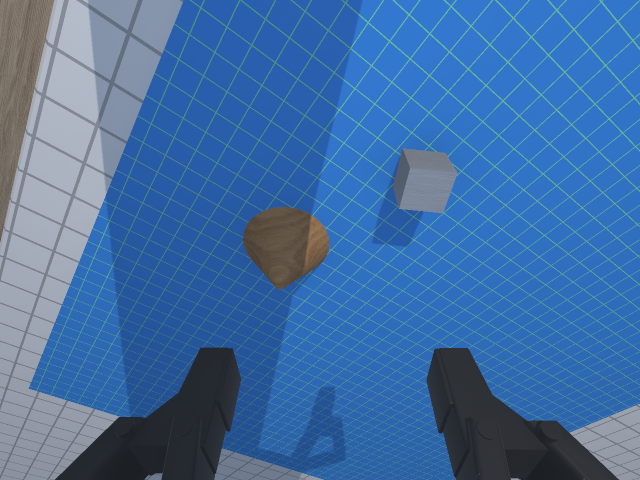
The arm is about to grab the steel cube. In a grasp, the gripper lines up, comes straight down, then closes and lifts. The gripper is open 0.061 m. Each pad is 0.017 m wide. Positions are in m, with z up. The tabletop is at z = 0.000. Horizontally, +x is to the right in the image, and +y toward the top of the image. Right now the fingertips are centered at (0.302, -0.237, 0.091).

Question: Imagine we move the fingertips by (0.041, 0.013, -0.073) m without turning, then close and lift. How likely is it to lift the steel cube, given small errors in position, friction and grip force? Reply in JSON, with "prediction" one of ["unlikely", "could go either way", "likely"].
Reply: {"prediction": "could go either way"}

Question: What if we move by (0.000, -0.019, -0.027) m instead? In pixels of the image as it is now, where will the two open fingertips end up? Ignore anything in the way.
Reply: (257, 332) and (406, 332)

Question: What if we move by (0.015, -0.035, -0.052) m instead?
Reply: (298, 313) and (424, 313)
